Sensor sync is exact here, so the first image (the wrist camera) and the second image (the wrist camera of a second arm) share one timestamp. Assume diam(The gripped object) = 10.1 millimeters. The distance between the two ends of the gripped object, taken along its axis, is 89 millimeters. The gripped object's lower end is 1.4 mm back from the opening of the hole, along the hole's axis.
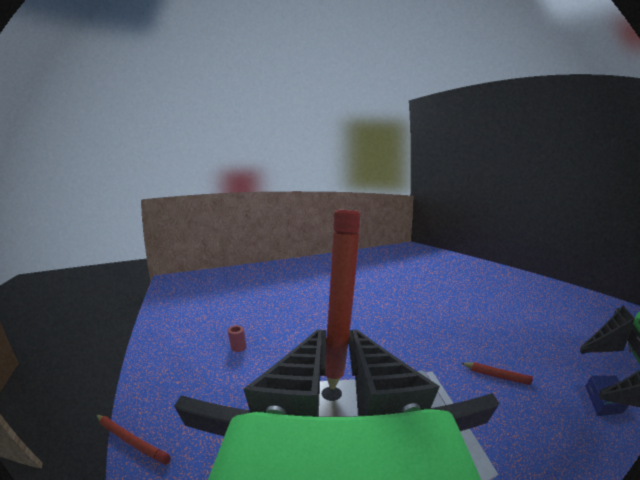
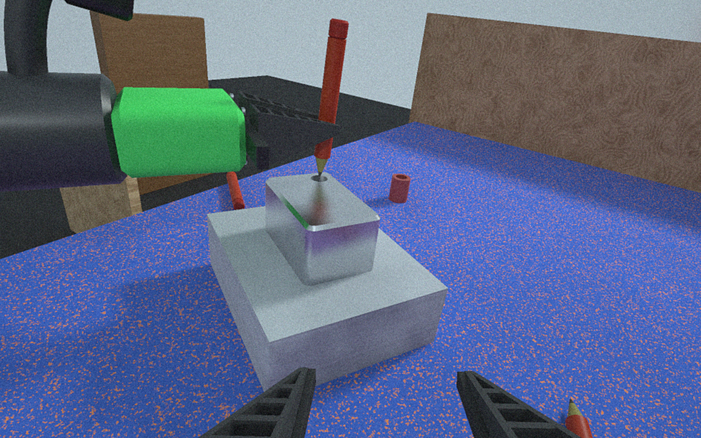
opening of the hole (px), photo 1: [331, 393]
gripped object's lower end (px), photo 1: [331, 391]
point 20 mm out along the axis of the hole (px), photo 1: [333, 365]
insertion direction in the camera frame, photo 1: [-0.01, 0.98, 0.22]
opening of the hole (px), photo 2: [319, 178]
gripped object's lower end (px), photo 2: [319, 176]
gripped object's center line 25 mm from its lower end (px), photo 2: [324, 138]
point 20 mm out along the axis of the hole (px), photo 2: [321, 147]
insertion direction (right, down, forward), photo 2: [-0.10, 0.88, 0.47]
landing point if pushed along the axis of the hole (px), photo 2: [319, 178]
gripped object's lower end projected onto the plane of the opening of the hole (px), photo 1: [331, 393]

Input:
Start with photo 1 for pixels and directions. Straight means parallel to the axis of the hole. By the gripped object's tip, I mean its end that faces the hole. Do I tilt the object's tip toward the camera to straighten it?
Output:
No.

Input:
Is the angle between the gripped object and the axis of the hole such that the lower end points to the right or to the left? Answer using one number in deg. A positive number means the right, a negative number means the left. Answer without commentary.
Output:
-2
